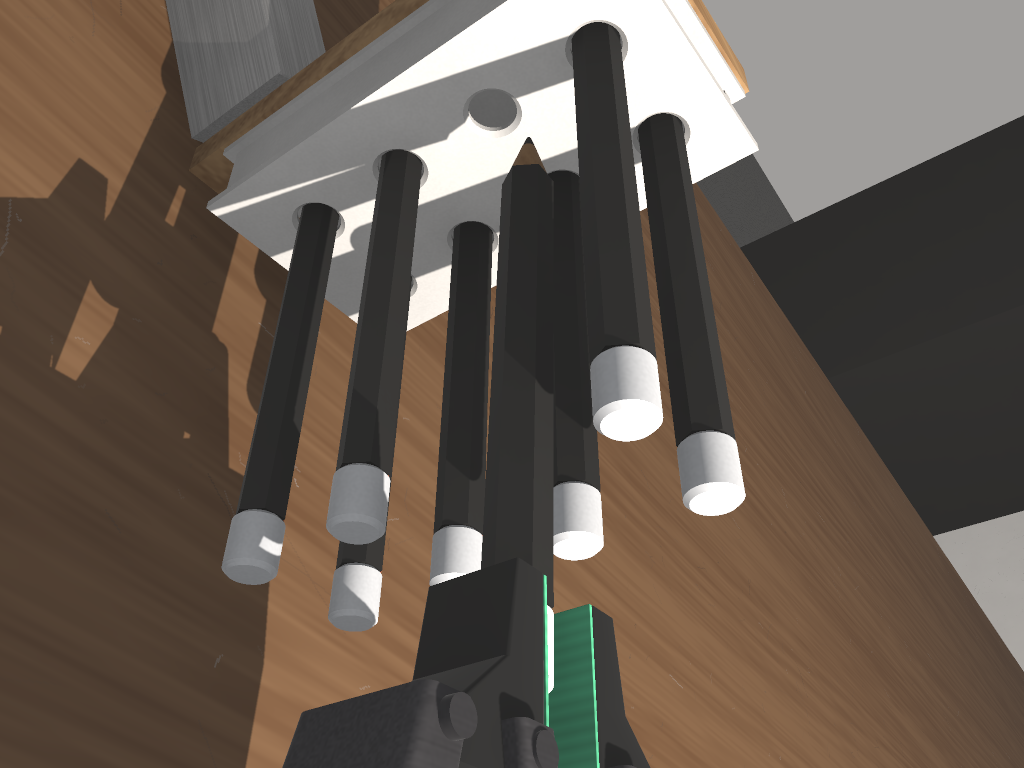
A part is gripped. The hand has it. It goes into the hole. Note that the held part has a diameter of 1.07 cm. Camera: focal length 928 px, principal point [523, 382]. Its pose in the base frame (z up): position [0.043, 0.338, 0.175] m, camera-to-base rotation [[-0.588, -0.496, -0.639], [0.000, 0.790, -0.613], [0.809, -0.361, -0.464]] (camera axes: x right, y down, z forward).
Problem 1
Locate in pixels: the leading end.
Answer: [528, 139]
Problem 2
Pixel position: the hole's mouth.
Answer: [492, 113]
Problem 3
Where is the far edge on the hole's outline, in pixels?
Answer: [492, 134]
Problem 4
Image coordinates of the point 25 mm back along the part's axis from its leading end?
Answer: [526, 214]
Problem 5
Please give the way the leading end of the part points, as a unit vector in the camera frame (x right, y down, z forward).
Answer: [0.02, -0.77, 0.64]
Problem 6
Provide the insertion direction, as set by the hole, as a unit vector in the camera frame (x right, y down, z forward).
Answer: [0.00, -0.79, 0.61]
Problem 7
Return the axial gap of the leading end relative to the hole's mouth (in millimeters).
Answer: 16.9 mm
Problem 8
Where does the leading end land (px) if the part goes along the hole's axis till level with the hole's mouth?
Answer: [528, 92]
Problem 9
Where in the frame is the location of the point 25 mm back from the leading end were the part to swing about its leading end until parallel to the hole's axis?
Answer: [529, 217]
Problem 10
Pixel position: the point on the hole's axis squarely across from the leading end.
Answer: [490, 160]
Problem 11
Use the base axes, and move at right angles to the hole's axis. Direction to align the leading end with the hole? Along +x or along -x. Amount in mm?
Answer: +x, 0.2 mm
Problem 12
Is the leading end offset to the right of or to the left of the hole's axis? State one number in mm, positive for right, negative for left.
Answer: +8.2
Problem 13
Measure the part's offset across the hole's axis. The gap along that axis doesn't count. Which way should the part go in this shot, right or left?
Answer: It should go left.
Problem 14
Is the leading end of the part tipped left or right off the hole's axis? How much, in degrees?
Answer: right, 1.2 degrees
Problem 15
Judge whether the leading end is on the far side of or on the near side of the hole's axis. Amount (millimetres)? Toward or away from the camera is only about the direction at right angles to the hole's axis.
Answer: near side, 6.0 mm
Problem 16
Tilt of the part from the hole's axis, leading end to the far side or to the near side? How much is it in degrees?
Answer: far side, 1.7 degrees
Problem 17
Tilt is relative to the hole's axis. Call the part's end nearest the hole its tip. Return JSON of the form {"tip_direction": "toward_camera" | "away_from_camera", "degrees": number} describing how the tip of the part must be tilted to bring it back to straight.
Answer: {"tip_direction": "toward_camera", "degrees": 1.7}
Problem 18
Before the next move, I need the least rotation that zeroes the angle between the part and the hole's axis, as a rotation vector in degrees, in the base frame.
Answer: [0, 0, 2]
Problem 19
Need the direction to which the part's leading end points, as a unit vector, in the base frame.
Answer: [-0.04, -1.00, 0.00]
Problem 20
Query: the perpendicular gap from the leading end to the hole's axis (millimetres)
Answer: 10.2 mm
